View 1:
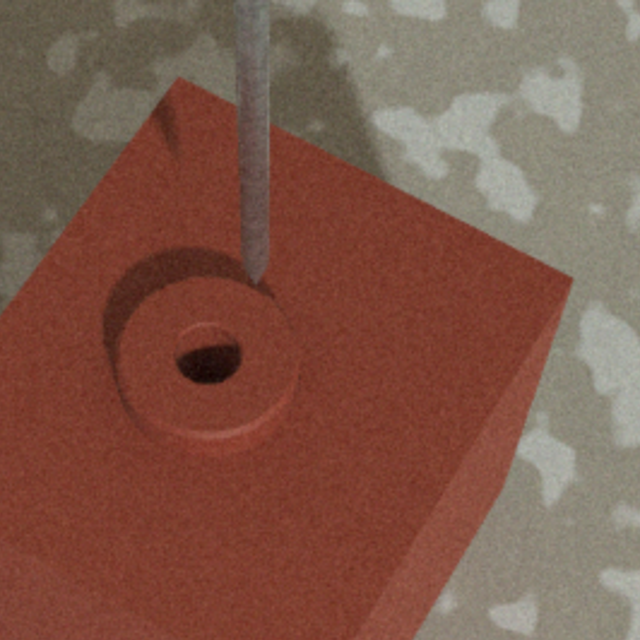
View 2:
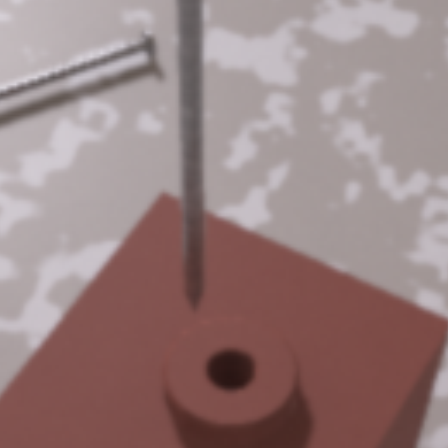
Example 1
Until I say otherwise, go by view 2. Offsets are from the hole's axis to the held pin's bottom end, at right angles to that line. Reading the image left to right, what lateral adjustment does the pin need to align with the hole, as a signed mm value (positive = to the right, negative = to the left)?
+3 mm

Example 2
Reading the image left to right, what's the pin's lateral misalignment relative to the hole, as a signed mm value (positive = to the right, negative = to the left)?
-3 mm

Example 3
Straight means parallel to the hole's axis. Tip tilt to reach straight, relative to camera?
2° away from the camera.

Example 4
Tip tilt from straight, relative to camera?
2° toward the camera.

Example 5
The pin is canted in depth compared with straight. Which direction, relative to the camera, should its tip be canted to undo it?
Away from the camera
